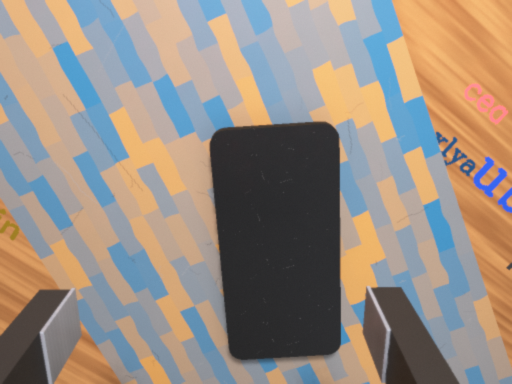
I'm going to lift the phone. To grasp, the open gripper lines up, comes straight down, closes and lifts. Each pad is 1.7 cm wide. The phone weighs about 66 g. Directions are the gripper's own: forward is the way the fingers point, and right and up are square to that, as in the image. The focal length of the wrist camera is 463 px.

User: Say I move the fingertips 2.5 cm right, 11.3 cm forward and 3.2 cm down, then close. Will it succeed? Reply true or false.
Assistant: true

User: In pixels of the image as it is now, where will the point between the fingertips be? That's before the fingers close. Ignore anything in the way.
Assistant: (279, 249)

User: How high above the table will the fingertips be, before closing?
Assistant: 0.4 cm

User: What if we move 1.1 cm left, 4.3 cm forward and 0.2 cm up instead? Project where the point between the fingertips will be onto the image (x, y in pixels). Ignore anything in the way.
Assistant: (200, 247)

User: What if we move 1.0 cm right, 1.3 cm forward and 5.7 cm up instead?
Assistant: (252, 126)

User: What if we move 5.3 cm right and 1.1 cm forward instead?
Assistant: (378, 291)
